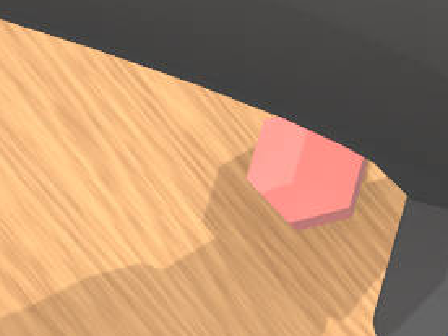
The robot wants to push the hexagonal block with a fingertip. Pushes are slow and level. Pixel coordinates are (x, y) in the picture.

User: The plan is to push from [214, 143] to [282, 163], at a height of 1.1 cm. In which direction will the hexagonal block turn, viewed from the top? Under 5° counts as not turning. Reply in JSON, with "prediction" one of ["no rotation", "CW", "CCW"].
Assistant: {"prediction": "no rotation"}
